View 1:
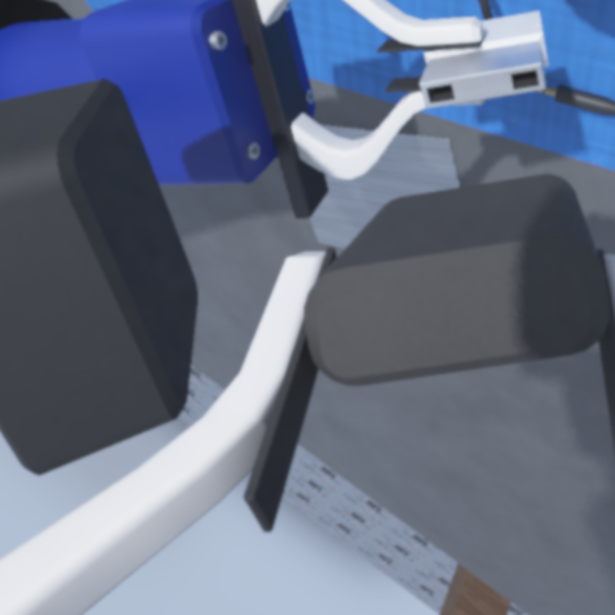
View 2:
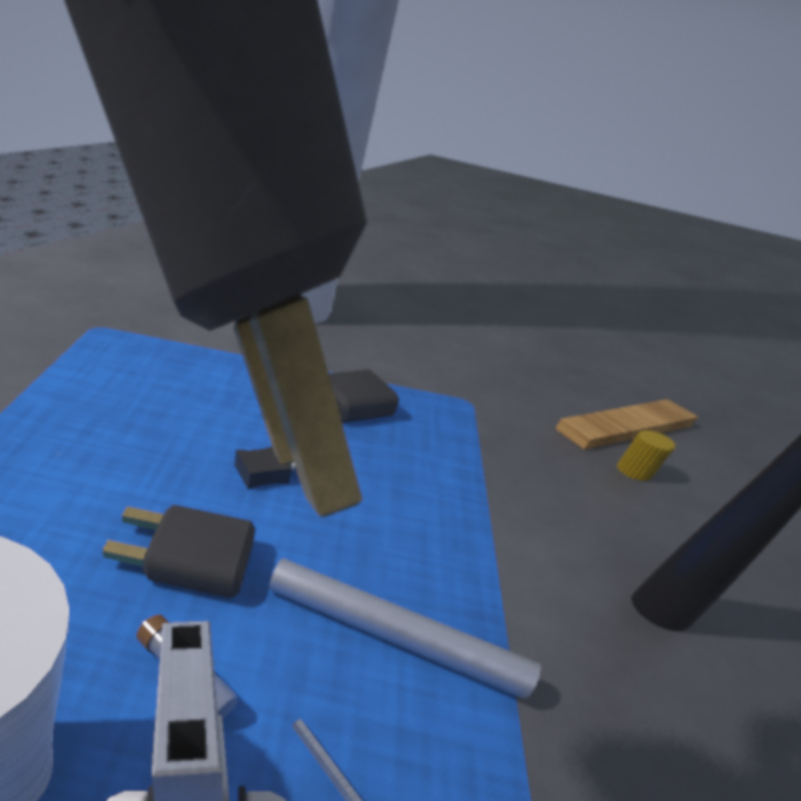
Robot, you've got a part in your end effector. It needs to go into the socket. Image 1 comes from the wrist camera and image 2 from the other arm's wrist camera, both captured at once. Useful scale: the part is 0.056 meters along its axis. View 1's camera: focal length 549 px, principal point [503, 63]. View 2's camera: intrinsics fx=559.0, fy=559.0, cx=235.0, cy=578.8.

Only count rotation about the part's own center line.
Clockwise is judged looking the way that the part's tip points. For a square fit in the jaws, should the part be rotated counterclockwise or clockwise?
Clockwise
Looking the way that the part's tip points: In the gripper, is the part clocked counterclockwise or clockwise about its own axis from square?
Counterclockwise
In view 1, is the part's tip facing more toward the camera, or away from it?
Away
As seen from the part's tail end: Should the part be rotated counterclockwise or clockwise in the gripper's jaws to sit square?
Clockwise
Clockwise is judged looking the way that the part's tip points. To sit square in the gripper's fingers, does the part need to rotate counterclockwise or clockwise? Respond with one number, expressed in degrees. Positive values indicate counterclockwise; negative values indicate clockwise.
-10
